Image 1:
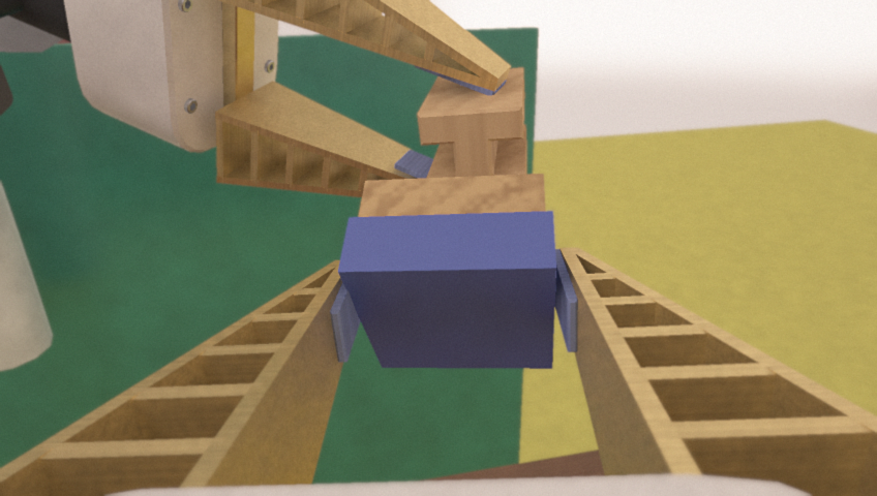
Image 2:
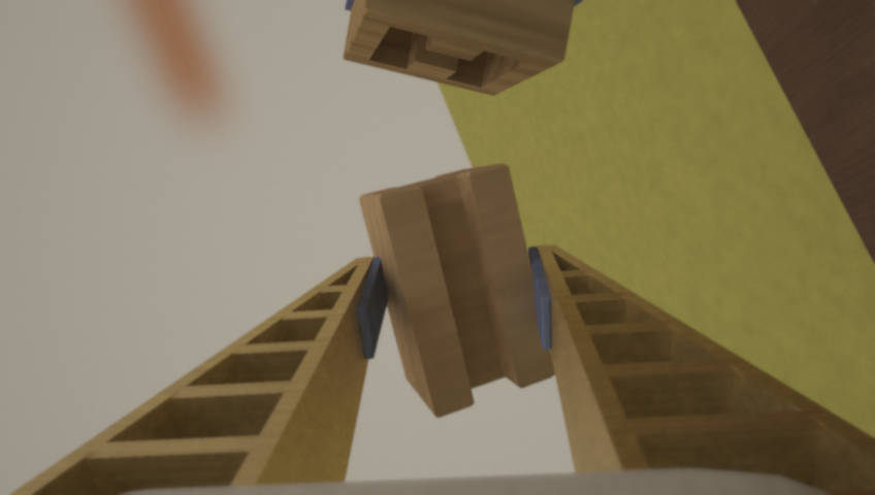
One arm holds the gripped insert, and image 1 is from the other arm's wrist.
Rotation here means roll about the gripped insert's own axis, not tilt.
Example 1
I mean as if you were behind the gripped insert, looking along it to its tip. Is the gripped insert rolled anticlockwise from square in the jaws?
No
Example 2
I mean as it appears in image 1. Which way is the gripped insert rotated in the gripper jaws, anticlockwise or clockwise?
Anticlockwise
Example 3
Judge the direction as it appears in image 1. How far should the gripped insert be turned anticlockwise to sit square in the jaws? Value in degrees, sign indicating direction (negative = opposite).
-20
